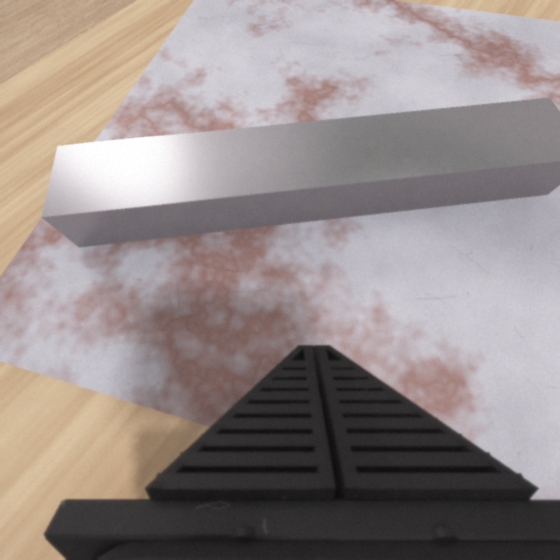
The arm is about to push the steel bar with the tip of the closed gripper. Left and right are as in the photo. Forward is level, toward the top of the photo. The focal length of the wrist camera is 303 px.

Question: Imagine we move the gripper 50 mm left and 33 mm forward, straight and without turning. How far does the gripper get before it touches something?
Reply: All the way

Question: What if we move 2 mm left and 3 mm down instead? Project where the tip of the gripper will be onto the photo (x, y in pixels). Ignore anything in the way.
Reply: [307, 358]

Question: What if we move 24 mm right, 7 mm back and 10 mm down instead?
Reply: [380, 382]
